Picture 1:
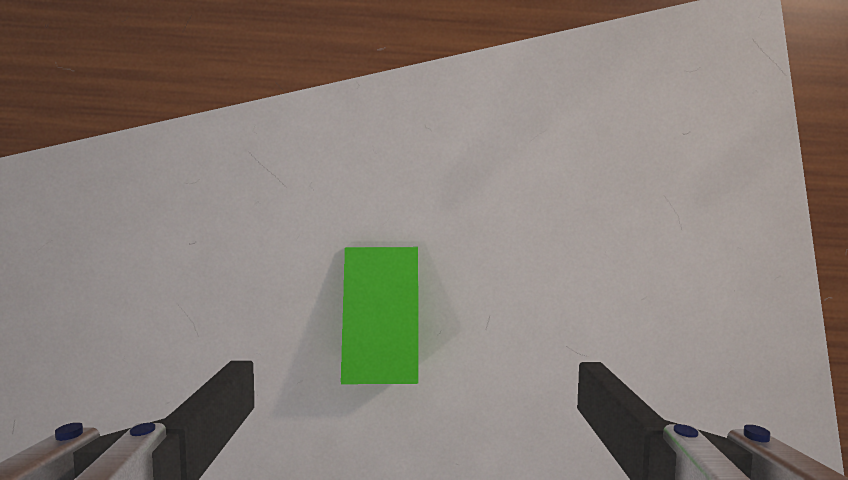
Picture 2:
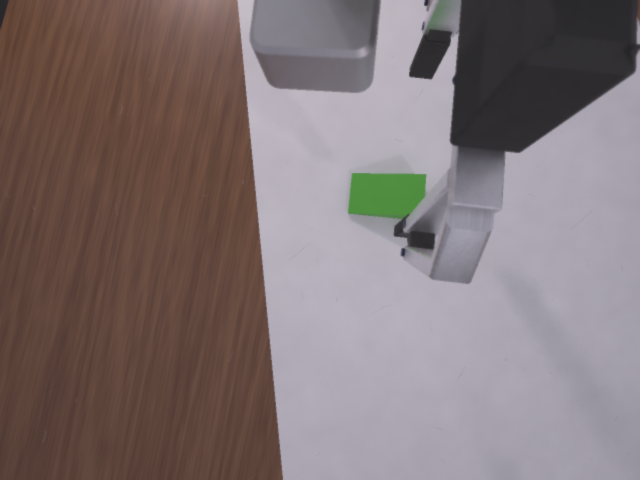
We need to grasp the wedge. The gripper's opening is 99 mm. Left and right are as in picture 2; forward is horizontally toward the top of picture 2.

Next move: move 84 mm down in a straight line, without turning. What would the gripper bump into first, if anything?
The table
